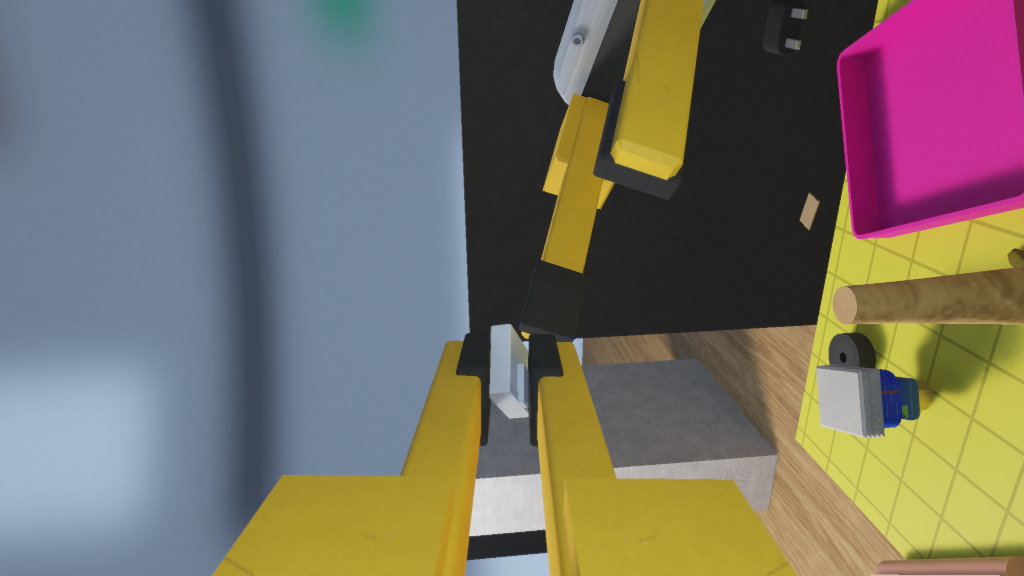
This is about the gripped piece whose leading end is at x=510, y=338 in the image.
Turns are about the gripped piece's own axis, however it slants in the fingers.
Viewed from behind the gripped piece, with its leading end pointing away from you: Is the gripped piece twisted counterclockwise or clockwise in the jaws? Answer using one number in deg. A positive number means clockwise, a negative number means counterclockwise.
-17
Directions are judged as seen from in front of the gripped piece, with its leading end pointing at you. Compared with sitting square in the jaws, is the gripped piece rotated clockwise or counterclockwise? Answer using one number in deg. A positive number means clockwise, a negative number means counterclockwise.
17
